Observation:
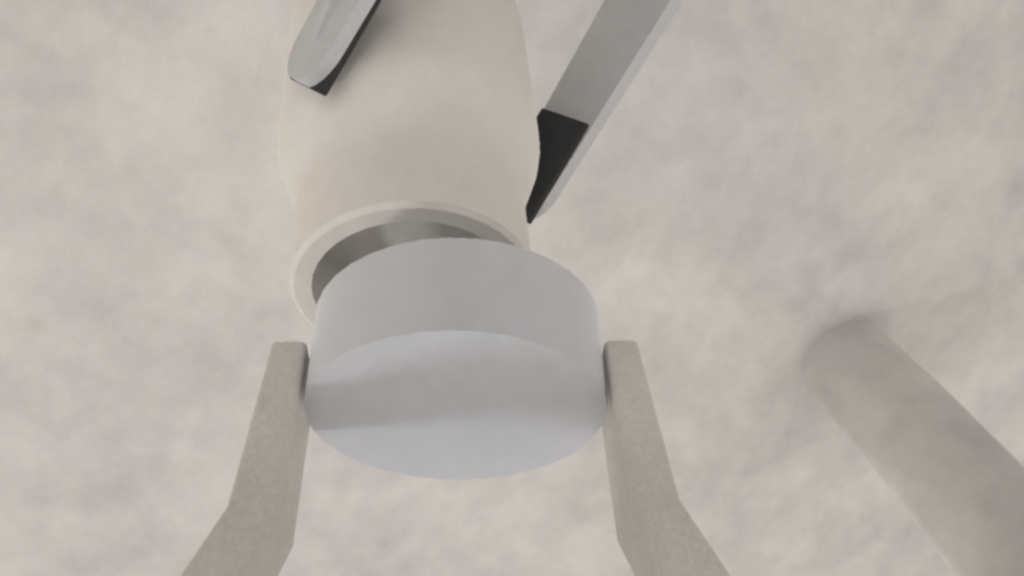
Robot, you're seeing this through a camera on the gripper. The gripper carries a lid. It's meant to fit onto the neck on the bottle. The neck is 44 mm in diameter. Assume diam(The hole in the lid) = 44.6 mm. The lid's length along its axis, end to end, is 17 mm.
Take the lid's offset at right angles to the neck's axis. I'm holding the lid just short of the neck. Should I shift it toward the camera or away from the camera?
I should shift it away from the camera.
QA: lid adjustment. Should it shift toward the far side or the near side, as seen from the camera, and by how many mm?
Far side, 4 mm
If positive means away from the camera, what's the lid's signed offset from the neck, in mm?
-4 mm
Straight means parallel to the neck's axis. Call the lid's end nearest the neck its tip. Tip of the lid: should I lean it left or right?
Left.
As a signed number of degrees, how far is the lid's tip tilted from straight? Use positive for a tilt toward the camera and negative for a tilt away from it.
+2°
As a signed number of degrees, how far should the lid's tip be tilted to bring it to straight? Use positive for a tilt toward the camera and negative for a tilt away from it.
-2°
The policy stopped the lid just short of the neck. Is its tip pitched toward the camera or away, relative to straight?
Its tip is pitched toward the camera.
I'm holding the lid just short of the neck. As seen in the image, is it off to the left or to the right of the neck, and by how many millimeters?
To the right, 8 mm
